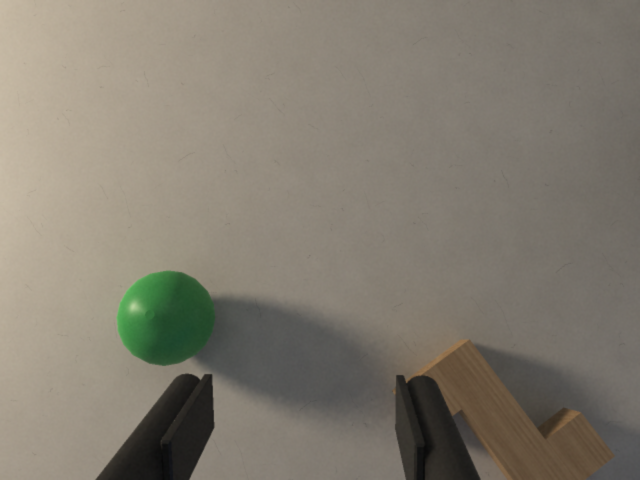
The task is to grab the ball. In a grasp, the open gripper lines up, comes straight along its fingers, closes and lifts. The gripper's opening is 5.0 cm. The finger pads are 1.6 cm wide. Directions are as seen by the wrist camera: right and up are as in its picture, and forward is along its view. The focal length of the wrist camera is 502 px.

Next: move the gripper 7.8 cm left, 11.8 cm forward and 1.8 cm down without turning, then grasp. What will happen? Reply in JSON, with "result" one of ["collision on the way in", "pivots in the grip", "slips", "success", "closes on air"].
{"result": "slips"}

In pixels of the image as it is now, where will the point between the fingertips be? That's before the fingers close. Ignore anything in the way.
(158, 362)
